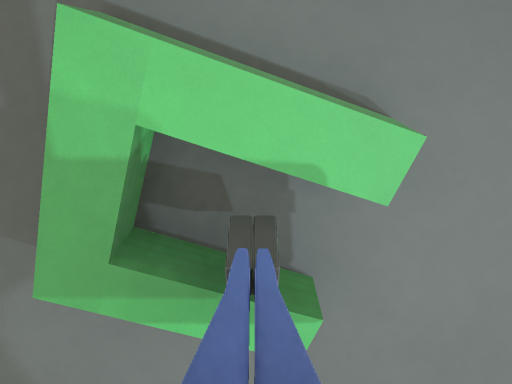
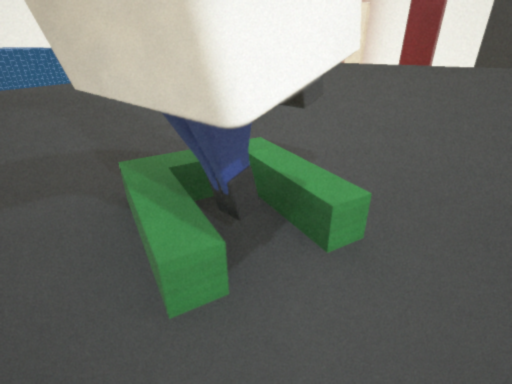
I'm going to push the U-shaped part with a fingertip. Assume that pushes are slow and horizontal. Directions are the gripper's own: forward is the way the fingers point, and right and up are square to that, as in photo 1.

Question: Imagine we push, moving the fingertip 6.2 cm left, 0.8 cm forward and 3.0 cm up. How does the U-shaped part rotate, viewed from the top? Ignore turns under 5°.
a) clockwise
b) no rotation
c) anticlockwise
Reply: b

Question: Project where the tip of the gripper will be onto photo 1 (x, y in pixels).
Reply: (62, 144)

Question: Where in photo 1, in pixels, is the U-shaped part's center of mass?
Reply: (191, 202)

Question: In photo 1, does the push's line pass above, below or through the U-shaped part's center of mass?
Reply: Through it
